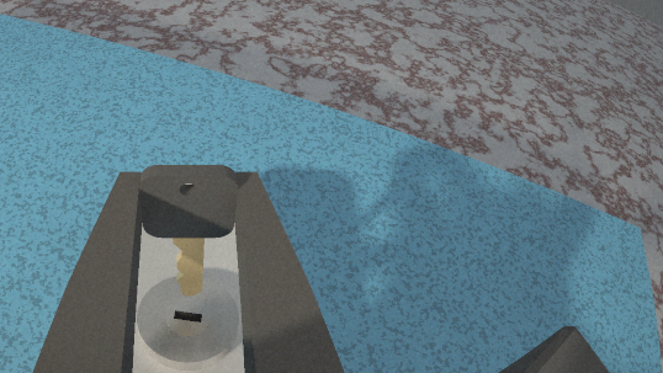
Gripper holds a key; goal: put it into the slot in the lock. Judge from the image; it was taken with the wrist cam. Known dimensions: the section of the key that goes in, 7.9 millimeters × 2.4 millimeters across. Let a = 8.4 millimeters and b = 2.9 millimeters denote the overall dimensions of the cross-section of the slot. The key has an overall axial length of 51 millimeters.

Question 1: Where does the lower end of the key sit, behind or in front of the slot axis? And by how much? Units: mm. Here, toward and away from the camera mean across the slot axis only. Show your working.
Tip at [188, 292], slot at [188, 316]
Gap along the axis ≈ 8.5 mm
Pushed straight in, it lands at [188, 307]
Its miss has a component of 9.3 px away from the viewer
Scale that way ≈ 2.76 px/mm
Offset = 9.3 / 2.76 = 3.4 mm
Answer: 3.4 mm behind
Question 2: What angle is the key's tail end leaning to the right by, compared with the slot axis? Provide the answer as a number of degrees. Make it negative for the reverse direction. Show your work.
Tip at [188, 292]
50 mm back along its center line: [188, 174]
If it were straight, that would be at [190, 169]
The difference has a component of 2.3 px to the left
At about 4.59 px/mm, that's 2.3 / 4.59 = 0.5 mm
Its tail end leans asin(0.5 / 50) = 1° that way, so its tip points to the right
Answer: -1
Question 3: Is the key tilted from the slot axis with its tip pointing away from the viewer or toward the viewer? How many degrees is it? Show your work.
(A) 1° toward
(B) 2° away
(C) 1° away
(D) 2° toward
Tip at [188, 292]
50 mm back along its center line: [188, 174]
If it were straight, that would be at [190, 169]
The difference has a component of 4.9 px toward the viewer
At about 3.13 px/mm, that's 4.9 / 3.13 = 1.6 mm
Its tail end leans asin(1.6 / 50) = 2° that way, so its tip points away from the viewer
Answer: B
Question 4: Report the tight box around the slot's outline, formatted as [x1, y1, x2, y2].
[173, 310, 202, 322]
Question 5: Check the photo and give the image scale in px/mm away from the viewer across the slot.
2.8
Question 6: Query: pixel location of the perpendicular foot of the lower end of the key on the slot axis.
[188, 302]
